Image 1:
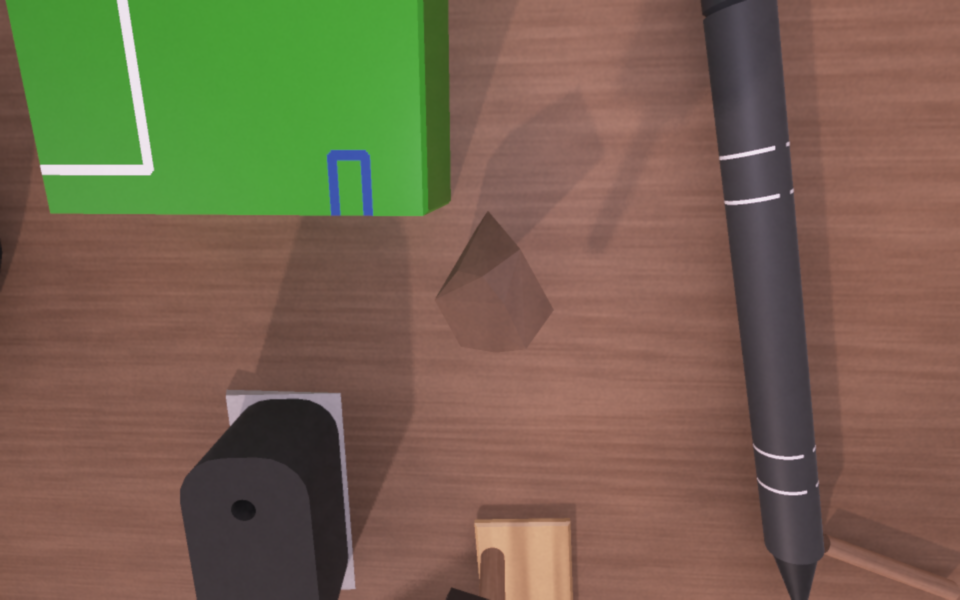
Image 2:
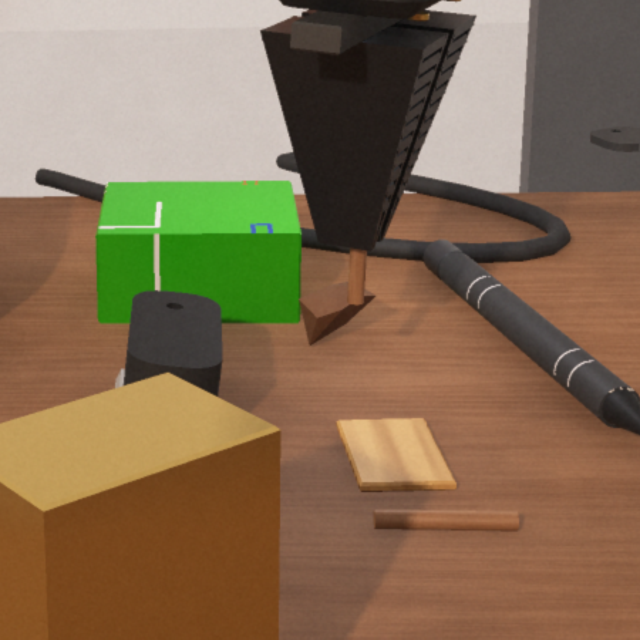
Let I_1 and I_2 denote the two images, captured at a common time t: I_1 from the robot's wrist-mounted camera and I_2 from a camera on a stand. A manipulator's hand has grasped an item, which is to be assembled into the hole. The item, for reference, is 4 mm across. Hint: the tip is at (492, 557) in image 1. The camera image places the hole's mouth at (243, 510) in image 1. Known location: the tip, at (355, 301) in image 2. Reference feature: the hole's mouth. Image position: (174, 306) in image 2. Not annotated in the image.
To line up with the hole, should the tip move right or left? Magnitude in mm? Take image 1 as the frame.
43.0 mm left

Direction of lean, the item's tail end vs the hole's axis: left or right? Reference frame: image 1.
Left

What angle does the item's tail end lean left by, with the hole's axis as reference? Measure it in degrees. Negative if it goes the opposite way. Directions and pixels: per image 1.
4.7
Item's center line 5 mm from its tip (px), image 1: (492, 581)
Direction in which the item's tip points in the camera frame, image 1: [0.04, -0.24, 0.97]
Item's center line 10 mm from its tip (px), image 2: (357, 263)
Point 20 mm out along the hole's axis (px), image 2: (183, 230)
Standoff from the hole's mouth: 7.9 mm
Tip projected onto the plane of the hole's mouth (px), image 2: (350, 332)
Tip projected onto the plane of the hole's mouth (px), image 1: (489, 525)
